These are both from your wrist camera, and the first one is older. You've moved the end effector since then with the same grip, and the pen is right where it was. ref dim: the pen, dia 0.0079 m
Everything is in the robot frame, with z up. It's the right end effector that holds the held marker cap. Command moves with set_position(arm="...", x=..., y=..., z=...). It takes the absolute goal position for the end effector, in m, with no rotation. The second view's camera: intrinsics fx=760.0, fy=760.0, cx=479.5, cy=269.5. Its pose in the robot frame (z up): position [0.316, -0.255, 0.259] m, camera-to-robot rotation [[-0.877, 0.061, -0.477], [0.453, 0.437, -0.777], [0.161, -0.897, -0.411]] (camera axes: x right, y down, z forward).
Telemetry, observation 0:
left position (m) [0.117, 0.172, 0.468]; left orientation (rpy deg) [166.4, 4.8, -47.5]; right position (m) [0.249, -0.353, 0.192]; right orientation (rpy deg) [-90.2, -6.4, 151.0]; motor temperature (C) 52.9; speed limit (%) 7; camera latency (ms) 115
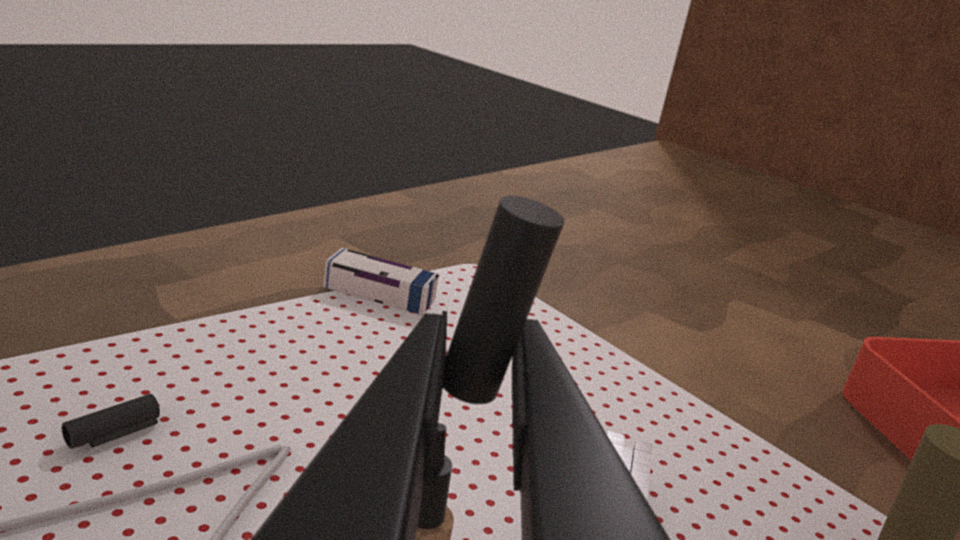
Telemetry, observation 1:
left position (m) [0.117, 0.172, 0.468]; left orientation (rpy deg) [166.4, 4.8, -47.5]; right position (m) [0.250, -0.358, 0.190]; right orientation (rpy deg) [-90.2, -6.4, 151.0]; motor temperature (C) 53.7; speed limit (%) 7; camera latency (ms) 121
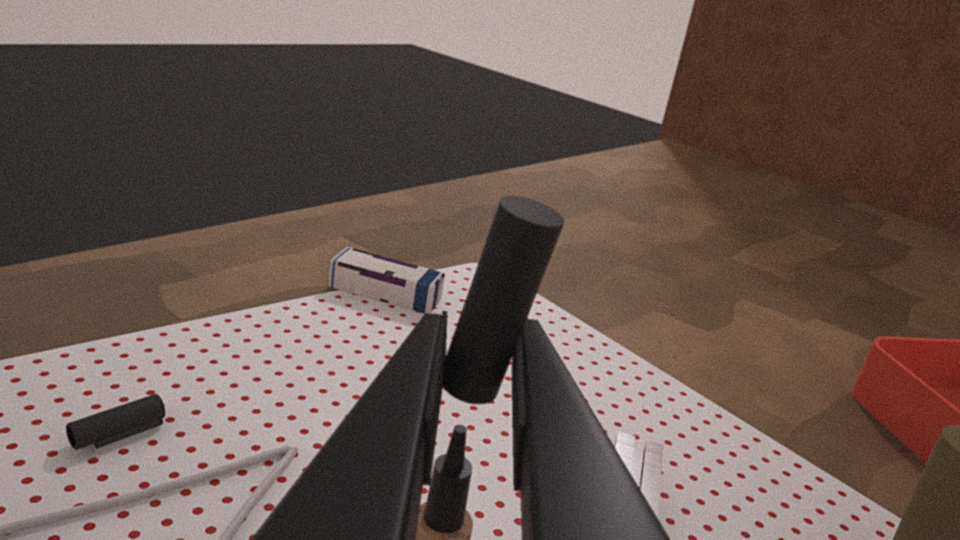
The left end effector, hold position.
set_position(arm="left", x=0.117, y=0.172, z=0.468)
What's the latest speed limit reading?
7%
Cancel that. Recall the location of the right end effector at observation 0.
[0.249, -0.353, 0.192]
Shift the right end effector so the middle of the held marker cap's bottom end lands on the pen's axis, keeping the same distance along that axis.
set_position(arm="right", x=0.251, y=-0.357, z=0.190)
